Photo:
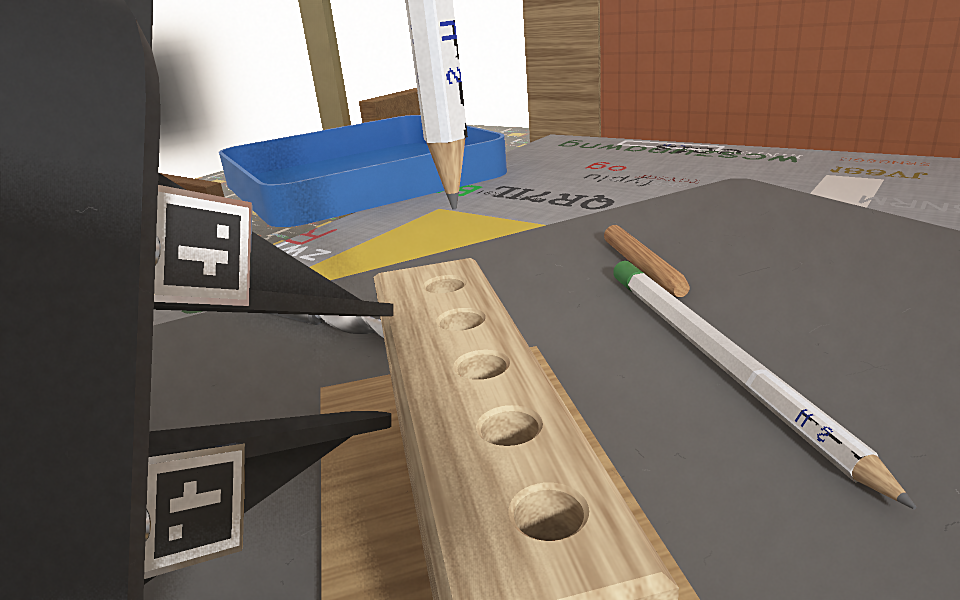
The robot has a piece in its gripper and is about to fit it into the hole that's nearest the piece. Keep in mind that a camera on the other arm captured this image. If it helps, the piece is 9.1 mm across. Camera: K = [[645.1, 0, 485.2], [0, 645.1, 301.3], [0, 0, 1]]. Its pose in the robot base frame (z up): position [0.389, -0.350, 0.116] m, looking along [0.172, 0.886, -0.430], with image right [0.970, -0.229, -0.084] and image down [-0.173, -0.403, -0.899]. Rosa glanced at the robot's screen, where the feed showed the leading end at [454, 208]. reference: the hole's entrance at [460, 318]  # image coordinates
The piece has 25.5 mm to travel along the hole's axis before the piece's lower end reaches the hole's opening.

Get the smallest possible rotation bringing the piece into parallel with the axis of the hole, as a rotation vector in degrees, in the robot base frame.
[1, 1, 0]
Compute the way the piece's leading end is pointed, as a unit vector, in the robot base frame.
[0.01, -0.01, -1.00]
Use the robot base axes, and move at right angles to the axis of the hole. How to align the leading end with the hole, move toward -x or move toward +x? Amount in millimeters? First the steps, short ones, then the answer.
Move to the right ≈ -1.2 mm, along [0.99, -0.15, 0.00]
Move away from the viewer ≈ 1.0 mm, along [0.15, 0.99, 0.00]
x: -1.2 × 0.99 + 1.0 × 0.15 = -1.0 mm
=> 1.0 mm -x
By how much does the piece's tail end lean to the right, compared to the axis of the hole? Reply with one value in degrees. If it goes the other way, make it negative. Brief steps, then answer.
Leading end at [454, 208]
30 mm back along its center line: [434, 51]
If it were straight, that would be at [437, 51]
The difference has a component of 2.3 px to the left
At about 5.46 px/mm, that's 2.3 / 5.46 = 0.4 mm
Its tail end leans asin(0.4 / 30) = 1° that way, so its leading end points to the right
=> -1
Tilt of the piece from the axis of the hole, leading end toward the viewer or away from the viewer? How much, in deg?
1° toward
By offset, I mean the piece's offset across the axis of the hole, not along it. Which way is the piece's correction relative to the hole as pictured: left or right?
Left
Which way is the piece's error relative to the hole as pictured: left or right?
Right
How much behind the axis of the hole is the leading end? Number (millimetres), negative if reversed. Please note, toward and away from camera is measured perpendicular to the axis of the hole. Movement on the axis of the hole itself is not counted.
-1.0
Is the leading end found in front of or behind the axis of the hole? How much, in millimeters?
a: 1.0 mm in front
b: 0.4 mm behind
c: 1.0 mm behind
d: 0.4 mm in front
a
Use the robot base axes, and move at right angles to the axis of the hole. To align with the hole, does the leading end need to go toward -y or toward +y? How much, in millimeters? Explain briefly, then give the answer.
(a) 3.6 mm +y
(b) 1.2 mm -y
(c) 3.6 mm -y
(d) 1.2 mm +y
Move to the right ≈ -1.2 mm, along [0.99, -0.15, 0.00]
Move away from the viewer ≈ 1.0 mm, along [0.15, 0.99, 0.00]
y: -1.2 × -0.15 + 1.0 × 0.99 = 1.2 mm
=> d
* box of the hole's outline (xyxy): [439, 309, 482, 329]
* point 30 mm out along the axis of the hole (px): [445, 186]
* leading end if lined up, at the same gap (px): [448, 208]
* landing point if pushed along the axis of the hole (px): [466, 320]
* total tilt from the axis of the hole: 1°
